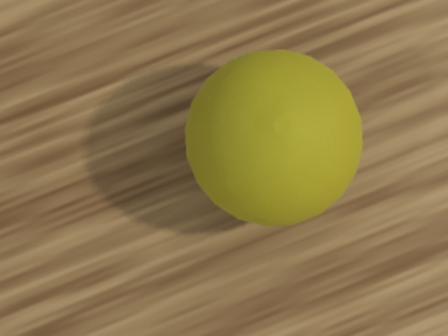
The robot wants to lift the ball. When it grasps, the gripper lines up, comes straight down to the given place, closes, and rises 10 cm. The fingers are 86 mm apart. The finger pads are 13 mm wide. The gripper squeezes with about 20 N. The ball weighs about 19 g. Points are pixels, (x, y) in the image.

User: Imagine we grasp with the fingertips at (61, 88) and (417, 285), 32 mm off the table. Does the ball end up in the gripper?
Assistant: No.
